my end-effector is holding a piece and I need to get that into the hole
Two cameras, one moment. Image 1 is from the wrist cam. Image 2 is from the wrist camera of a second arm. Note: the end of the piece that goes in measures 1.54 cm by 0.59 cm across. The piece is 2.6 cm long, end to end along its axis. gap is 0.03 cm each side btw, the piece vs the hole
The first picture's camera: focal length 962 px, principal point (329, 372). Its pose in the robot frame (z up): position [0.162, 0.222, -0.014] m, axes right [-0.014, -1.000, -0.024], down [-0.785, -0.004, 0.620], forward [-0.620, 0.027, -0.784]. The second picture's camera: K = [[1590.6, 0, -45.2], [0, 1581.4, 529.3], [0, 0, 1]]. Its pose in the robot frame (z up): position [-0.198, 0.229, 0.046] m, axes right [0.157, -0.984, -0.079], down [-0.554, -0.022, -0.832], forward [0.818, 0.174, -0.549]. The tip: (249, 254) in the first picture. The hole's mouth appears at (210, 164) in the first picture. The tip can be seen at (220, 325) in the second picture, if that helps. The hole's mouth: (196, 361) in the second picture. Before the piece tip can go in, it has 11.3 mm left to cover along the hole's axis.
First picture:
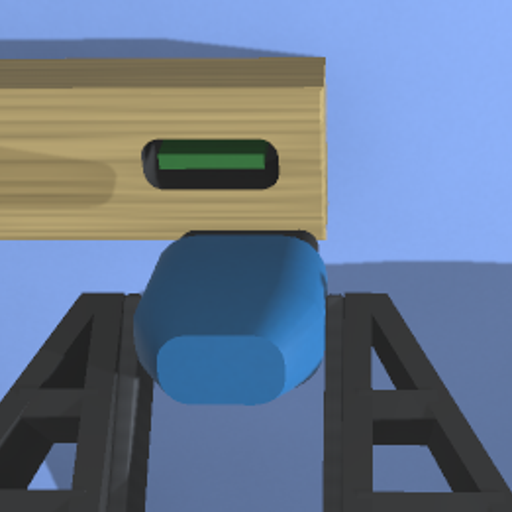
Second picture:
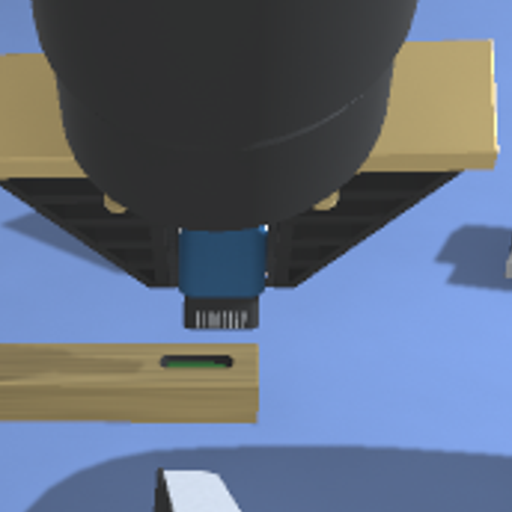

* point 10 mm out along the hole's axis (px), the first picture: (199, 206)
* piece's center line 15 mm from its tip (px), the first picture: (234, 315)
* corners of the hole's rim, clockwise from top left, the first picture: (138, 139), (277, 138), (280, 189), (146, 190)
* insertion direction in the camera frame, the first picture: [0.02, -0.62, 0.78]
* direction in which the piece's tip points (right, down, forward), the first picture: [0.02, -0.50, 0.87]
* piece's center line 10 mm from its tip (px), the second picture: (221, 279)
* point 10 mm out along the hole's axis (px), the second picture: (196, 320)
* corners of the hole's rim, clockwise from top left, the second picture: (160, 354), (234, 355), (233, 369), (158, 368)
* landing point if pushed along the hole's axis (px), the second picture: (220, 373)
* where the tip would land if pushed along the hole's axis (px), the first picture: (257, 204)
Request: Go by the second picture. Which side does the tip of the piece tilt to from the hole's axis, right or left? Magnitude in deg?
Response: 0.4 degrees left
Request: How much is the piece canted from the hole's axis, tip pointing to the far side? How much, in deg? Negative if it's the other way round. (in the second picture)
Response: -8.6
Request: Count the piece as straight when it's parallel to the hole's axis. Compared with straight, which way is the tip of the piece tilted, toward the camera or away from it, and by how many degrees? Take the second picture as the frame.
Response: Toward the camera, 8.6°
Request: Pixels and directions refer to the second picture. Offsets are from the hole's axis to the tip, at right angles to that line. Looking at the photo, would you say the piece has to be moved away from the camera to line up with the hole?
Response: Yes
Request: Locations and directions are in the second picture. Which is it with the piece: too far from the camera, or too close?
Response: Too close to the camera, 5 mm.
